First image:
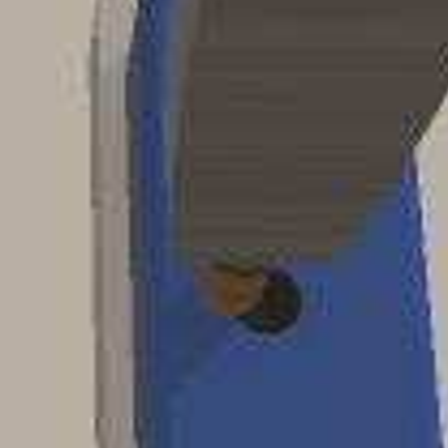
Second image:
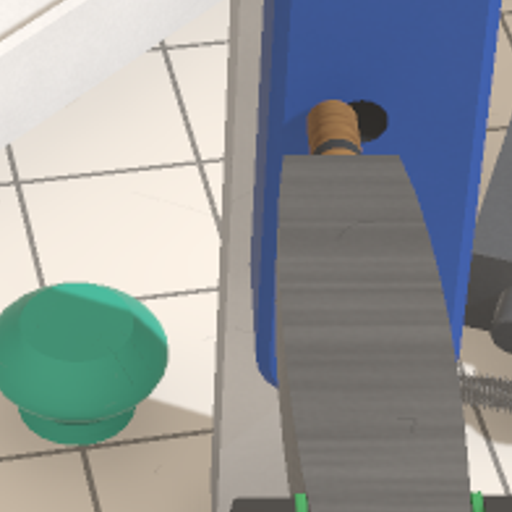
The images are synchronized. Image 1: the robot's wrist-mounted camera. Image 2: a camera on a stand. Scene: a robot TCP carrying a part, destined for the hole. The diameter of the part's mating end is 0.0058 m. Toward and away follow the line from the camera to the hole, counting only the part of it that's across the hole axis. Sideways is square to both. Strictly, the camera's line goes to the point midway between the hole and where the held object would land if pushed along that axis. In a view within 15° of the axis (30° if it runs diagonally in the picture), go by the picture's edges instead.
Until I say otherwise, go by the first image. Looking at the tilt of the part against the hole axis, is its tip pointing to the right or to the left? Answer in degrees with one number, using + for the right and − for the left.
4

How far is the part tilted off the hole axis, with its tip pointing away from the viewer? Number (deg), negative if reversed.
-7

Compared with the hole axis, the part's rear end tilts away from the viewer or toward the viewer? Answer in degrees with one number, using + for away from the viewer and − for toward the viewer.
7
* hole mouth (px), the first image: (265,300)
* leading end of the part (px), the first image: (227,287)
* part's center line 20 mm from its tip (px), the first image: (260,182)
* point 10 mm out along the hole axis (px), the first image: (284,268)
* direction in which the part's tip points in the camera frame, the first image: [0.00, 0.46, 0.89]
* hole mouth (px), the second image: (360,121)
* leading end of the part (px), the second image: (331,120)
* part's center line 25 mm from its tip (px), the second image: (347,244)
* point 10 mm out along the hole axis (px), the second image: (366,179)
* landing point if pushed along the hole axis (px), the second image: (331,115)
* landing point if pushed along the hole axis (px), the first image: (226,290)

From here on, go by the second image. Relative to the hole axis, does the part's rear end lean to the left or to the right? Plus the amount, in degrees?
right, 1 degree
